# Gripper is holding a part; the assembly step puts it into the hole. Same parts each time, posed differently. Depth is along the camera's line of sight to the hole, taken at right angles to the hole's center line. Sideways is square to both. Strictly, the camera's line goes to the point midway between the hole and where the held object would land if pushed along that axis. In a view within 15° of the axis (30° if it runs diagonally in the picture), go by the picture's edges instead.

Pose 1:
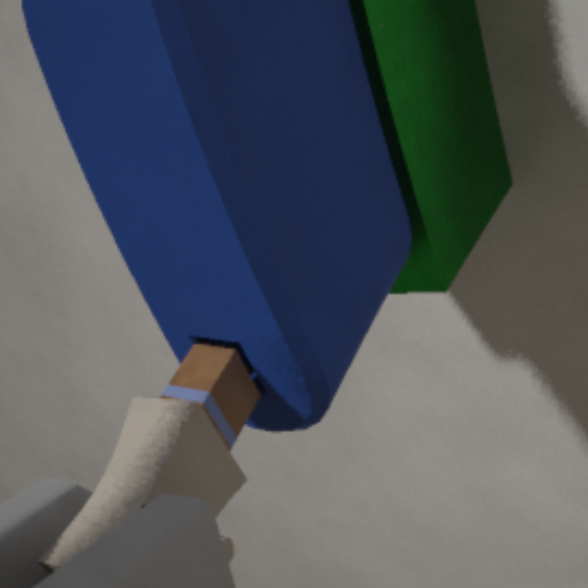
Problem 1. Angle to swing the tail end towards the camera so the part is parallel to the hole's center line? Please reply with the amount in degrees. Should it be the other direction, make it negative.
0
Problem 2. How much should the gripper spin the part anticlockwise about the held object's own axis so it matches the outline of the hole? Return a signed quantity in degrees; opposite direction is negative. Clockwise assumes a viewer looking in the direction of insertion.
0
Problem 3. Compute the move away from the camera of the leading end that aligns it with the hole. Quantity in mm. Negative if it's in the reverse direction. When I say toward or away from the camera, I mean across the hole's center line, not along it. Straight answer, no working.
0
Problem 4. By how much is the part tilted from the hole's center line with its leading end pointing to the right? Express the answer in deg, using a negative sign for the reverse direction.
0
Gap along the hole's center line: 0 mm

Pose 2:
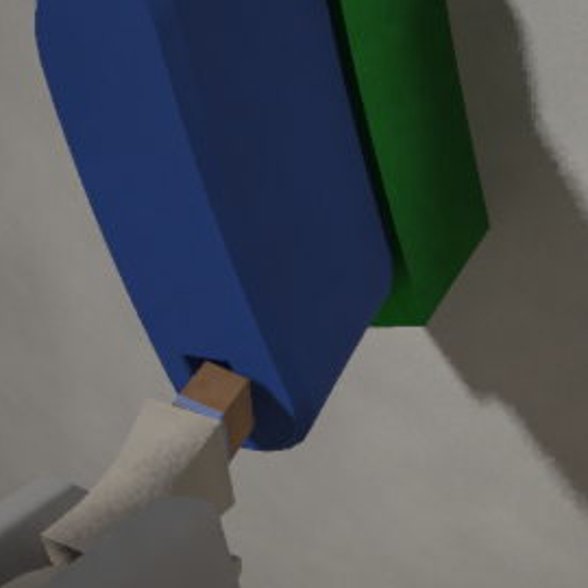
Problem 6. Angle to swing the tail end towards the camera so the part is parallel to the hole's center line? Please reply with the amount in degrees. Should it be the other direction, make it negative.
-5
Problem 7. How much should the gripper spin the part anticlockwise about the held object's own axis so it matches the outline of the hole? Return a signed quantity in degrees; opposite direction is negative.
+17
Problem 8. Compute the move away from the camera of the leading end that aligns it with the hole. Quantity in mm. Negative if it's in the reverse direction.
+2
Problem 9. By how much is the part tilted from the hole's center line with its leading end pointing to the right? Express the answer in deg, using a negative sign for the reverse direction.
+3
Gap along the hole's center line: 1 mm
